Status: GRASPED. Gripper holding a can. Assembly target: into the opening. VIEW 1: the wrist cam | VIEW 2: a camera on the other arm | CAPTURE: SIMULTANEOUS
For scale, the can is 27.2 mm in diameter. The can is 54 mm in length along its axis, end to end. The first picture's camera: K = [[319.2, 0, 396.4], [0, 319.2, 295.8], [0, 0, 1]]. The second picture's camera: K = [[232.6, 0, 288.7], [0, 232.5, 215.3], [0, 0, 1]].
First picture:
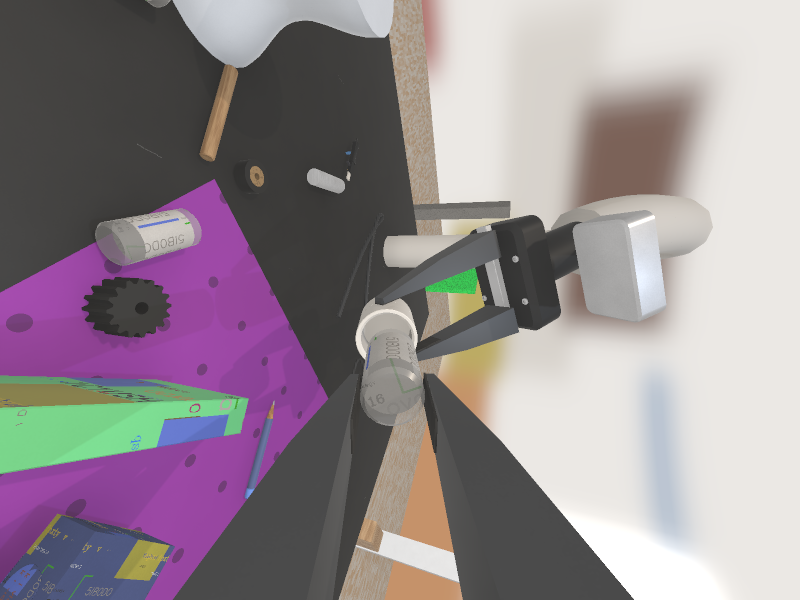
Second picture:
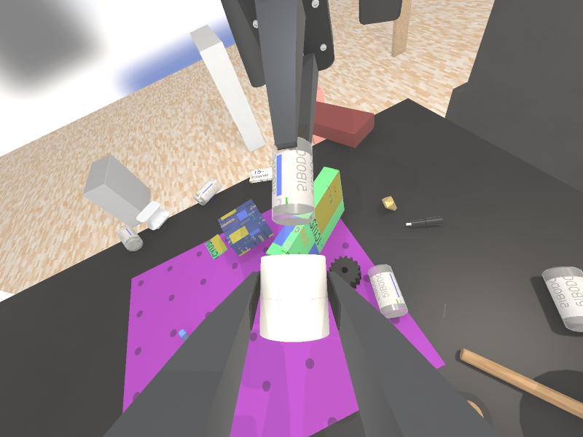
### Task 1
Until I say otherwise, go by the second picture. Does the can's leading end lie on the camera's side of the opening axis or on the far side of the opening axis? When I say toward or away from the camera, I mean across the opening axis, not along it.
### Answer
camera's side
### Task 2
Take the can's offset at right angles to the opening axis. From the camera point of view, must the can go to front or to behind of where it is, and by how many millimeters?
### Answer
To behind, 2.8 mm
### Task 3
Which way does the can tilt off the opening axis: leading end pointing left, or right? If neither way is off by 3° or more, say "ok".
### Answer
ok
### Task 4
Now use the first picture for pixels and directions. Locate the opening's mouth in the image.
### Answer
(386,339)
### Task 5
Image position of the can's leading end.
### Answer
(390,350)
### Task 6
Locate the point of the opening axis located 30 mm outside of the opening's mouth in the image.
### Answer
(386,358)
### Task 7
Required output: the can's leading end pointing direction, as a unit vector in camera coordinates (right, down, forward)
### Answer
[-0.03, -0.21, 0.98]
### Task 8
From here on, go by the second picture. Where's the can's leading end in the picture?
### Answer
(293,222)
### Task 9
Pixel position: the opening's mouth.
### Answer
(293,257)
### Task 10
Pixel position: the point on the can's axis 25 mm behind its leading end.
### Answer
(292,184)
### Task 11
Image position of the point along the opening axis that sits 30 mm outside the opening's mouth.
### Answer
(292,210)
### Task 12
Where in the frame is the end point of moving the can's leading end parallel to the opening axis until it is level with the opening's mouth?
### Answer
(294,256)
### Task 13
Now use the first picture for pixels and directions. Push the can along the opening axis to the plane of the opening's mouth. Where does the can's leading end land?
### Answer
(390,337)
